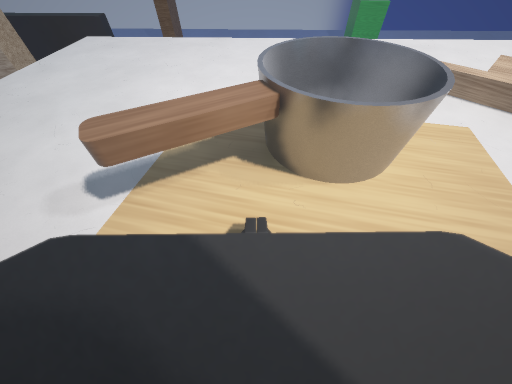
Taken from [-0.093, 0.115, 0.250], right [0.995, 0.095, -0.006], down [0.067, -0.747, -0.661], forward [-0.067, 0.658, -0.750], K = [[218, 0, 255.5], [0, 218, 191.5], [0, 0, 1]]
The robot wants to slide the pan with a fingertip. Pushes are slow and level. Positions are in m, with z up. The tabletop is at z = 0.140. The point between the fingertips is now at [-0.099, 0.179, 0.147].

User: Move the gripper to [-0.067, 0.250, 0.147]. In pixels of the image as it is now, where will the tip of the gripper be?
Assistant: [307, 151]

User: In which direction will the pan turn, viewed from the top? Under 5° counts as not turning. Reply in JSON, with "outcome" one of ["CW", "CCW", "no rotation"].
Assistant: {"outcome": "no rotation"}

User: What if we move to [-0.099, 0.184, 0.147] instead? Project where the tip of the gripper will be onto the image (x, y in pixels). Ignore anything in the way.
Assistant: [256, 221]
